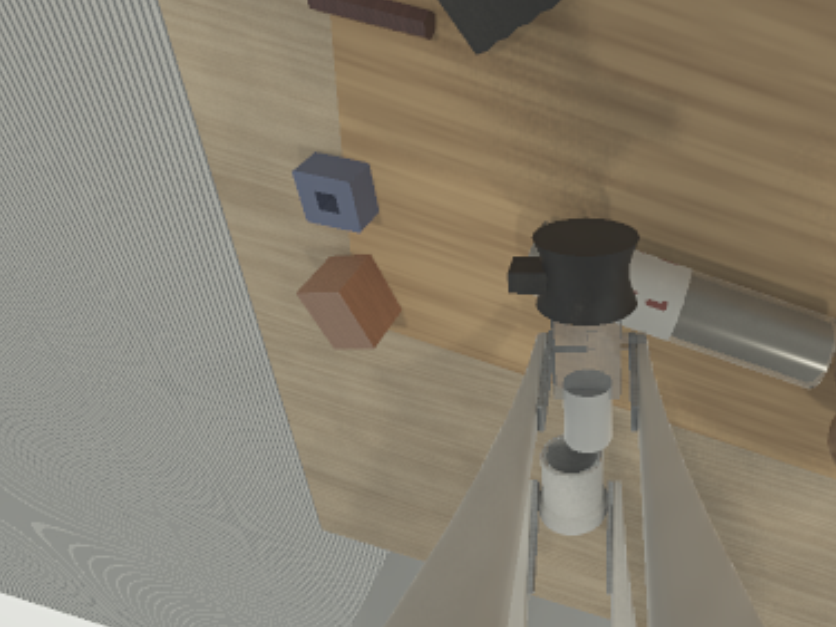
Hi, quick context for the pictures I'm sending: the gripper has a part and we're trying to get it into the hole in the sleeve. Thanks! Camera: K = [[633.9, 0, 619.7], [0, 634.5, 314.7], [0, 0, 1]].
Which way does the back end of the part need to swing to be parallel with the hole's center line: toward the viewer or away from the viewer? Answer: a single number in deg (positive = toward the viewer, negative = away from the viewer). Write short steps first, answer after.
If it were straight, the part would be seen about 46° from end-on
It's seen about 51° from end-on
Its back end leans 51 - 46 = 5° away from the viewer, so its tip points toward the viewer
So: 5

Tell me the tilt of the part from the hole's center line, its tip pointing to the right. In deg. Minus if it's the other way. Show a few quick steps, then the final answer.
Tip at [588, 438]
50 mm back along its center line: [586, 274]
If it were straight, that would be at [587, 282]
The difference has a component of 0.3 px to the left
At about 4.17 px/mm, that's 0.3 / 4.17 = 0.1 mm
Its back end leans asin(0.1 / 50) = 0° that way
So: 0
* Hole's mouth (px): [572, 453]
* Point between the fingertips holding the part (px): [591, 342]
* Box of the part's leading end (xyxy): [565, 424, 610, 452]
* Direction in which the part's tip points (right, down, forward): [-0.02, 0.88, 0.47]

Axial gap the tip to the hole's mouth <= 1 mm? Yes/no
No
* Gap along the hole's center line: 6.4 mm
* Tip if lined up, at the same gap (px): [571, 436]
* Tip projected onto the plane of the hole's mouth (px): [588, 454]
